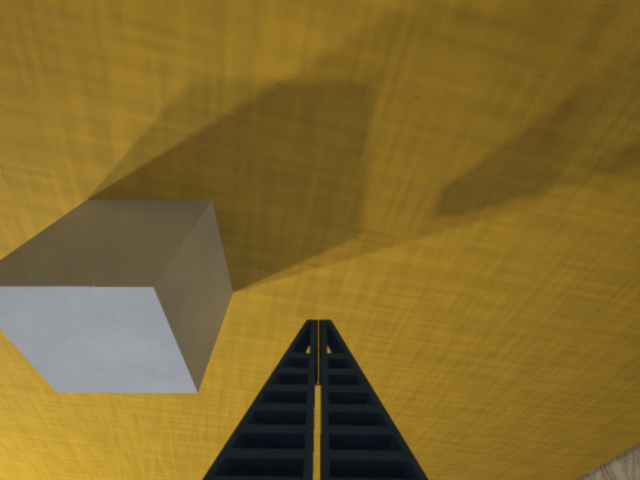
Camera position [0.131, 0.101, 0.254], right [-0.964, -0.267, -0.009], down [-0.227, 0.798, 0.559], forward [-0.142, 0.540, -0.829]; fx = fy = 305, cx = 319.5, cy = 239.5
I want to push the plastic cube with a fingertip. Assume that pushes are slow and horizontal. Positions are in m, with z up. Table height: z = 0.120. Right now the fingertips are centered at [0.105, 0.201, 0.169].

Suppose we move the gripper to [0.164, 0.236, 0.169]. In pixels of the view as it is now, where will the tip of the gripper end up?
[174, 355]

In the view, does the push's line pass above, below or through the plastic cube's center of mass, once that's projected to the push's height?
Below it

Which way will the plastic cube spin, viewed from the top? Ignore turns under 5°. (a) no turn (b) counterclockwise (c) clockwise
c

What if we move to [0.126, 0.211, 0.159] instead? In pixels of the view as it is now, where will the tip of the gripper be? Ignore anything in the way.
[268, 318]

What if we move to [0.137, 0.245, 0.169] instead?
[230, 376]

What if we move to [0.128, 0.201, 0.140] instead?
[274, 273]

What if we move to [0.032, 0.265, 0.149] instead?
[405, 392]

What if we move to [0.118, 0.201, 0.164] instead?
[289, 316]

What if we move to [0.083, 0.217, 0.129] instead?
[350, 299]
